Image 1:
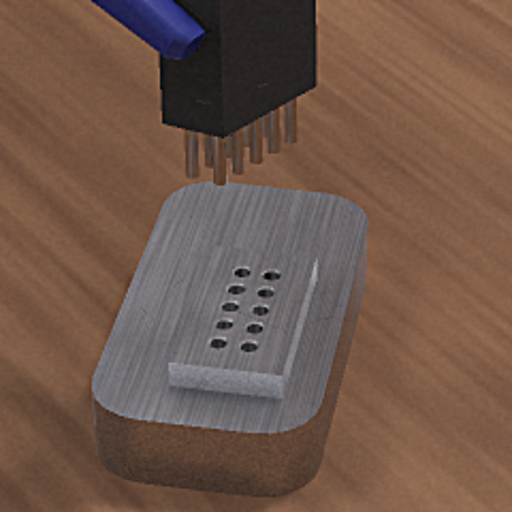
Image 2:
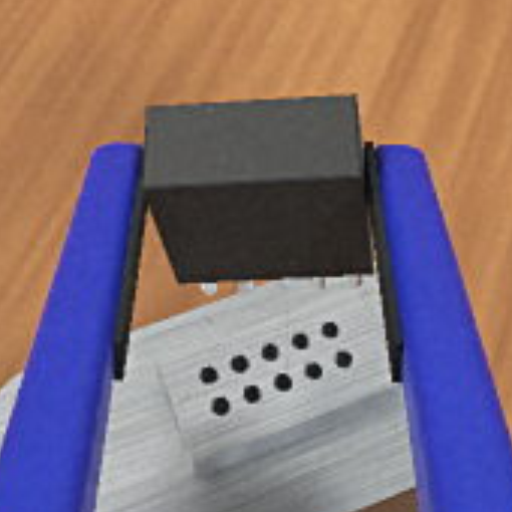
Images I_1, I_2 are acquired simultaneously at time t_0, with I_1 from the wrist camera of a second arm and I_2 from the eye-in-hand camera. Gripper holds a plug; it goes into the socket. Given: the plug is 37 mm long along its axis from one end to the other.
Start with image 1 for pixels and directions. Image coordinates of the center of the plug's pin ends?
(242, 158)
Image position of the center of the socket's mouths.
(245, 307)
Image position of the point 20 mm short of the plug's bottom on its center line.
(239, 34)
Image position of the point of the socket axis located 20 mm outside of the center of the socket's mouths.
(244, 206)
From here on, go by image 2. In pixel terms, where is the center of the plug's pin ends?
(282, 267)
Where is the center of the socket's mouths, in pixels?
(276, 366)
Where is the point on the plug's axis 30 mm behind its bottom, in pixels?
(256, 165)
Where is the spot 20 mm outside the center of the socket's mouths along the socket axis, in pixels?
(281, 298)
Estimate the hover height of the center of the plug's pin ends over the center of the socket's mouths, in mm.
28.8 mm
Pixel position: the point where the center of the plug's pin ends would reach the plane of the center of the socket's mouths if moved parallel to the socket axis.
(275, 367)
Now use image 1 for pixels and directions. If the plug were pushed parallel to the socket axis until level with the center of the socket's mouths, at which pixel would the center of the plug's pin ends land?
(245, 306)
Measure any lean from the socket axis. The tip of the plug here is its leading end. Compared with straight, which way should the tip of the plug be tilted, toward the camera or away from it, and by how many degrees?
Away from the camera, 10°
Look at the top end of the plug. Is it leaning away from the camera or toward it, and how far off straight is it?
Away from the camera, 10 degrees
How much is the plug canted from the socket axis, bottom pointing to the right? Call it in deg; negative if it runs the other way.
1
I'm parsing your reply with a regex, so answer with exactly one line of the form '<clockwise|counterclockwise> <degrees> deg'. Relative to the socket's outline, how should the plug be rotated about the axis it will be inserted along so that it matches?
counterclockwise 22 deg
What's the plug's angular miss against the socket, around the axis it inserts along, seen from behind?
22 degrees clockwise
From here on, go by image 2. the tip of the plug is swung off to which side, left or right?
right
